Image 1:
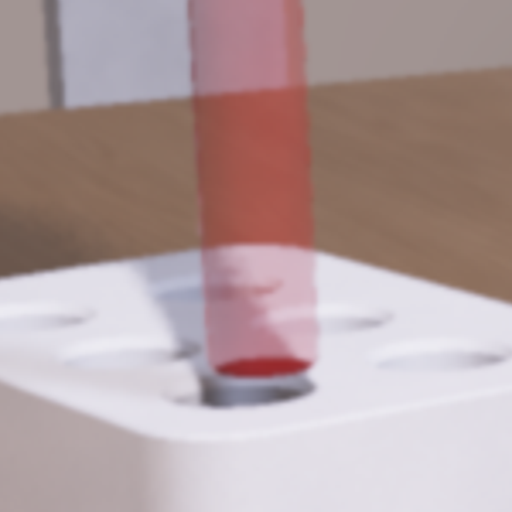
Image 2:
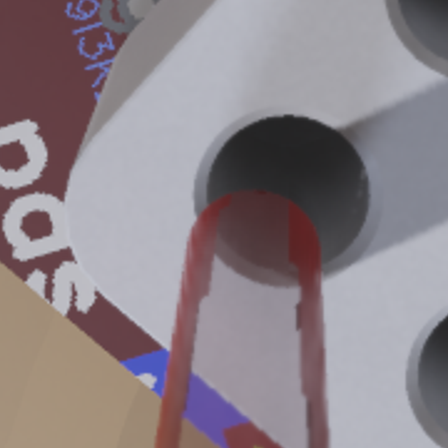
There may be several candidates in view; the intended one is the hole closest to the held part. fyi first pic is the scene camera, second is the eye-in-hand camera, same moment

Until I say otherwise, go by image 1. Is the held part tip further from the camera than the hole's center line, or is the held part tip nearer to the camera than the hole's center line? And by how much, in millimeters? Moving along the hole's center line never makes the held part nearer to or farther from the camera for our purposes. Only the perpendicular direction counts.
Nearer, 4.2 mm
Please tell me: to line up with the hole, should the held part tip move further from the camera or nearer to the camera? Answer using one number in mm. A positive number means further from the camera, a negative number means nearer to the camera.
+4.2
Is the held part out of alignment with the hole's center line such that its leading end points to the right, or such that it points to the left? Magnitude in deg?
0°
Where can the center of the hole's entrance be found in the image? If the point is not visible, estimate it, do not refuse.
(239, 390)
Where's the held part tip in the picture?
(264, 367)
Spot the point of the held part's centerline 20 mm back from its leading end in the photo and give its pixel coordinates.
(254, 181)
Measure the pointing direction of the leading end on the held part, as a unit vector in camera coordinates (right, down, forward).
[0.04, 0.97, 0.23]
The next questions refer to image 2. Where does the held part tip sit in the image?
(253, 251)
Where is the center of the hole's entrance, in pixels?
(288, 197)
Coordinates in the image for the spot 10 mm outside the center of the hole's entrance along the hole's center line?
(287, 230)
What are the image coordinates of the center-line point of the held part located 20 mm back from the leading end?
(249, 328)
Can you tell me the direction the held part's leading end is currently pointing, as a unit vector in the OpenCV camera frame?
[0.09, -0.19, 0.98]
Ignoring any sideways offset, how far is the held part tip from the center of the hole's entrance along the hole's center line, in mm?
3.3 mm
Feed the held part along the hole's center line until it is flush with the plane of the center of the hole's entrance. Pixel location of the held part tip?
(254, 239)
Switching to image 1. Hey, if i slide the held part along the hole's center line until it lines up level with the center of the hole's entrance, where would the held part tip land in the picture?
(265, 397)
